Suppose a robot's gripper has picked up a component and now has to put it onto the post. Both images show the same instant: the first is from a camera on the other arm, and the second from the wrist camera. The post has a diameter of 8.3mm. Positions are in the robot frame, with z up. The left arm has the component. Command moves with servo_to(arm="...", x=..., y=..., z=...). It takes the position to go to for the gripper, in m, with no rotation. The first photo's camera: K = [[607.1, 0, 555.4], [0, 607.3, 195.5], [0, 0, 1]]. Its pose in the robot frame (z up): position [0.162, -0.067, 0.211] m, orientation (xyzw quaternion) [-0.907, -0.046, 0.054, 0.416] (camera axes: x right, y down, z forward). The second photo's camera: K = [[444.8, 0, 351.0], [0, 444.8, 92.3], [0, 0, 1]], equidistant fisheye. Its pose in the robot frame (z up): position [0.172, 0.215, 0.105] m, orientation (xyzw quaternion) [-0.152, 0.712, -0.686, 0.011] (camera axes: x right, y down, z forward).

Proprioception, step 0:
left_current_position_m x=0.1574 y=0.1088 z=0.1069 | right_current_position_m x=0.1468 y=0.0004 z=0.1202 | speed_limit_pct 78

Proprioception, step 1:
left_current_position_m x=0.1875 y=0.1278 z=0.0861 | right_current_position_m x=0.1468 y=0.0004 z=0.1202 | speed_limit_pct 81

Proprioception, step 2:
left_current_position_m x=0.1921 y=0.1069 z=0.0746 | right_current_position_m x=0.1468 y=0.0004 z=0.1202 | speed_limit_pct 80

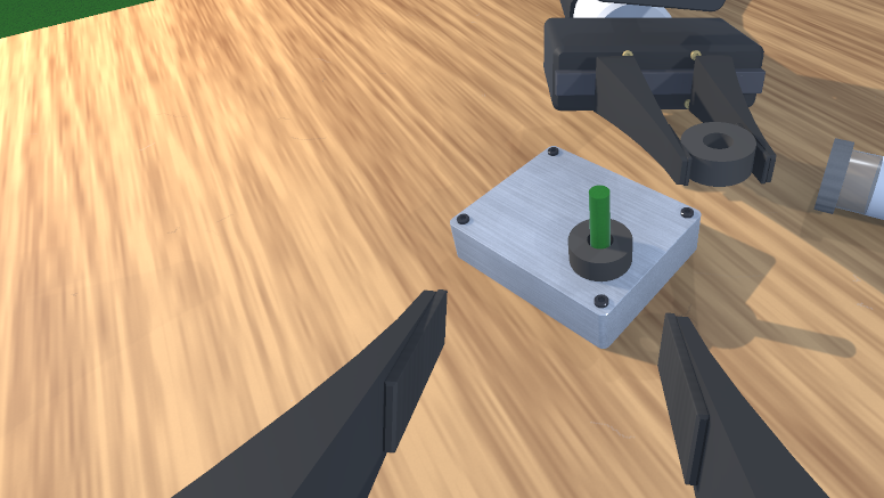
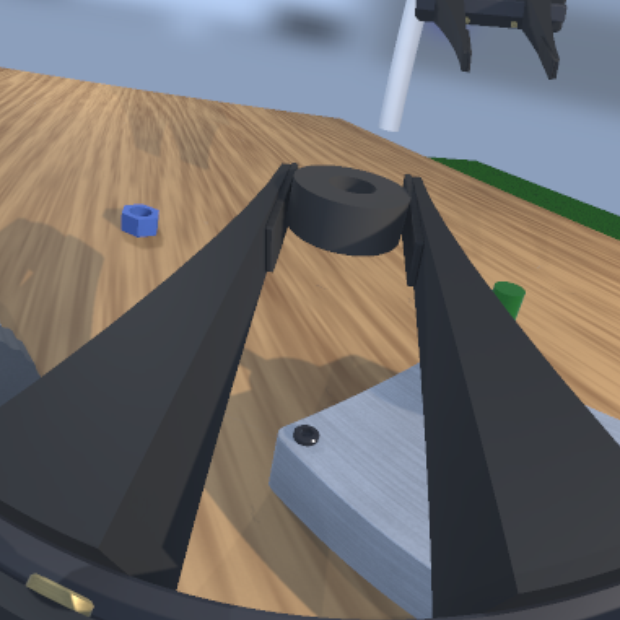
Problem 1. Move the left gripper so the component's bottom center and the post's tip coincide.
servo_to(arm="left", x=0.1489, y=0.0993, z=0.0661)
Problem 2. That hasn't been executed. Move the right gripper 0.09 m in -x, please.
servo_to(arm="right", x=0.0568, y=0.0004, z=0.1202)
